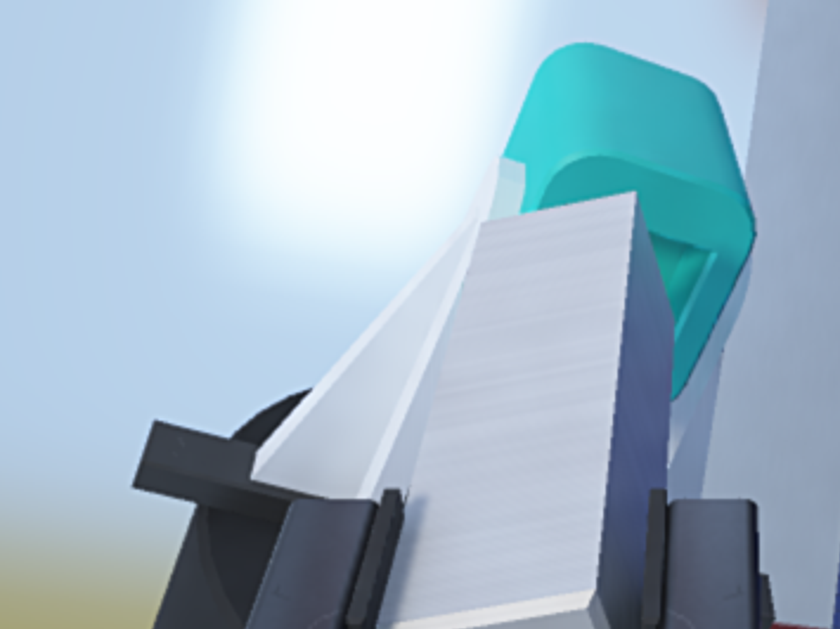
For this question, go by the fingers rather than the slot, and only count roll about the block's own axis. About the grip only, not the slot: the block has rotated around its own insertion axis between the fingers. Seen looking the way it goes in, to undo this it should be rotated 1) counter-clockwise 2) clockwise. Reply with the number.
2

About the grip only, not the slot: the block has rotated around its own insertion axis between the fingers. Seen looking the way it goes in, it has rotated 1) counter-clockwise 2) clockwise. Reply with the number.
1

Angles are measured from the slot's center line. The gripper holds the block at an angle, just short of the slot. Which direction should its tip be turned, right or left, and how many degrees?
Left, 7 degrees

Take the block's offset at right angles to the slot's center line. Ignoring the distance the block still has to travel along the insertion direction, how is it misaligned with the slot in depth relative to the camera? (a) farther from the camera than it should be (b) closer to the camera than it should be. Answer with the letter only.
b

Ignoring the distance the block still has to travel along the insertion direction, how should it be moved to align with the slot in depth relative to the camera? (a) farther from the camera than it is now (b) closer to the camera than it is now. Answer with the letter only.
a

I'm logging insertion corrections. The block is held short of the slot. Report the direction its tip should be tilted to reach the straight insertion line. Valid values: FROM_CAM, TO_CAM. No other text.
FROM_CAM

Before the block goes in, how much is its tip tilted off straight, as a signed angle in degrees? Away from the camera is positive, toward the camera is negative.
-2°

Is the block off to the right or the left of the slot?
It's off to the left.

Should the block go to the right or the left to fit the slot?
It should go to the right.

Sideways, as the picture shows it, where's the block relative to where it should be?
Too far left
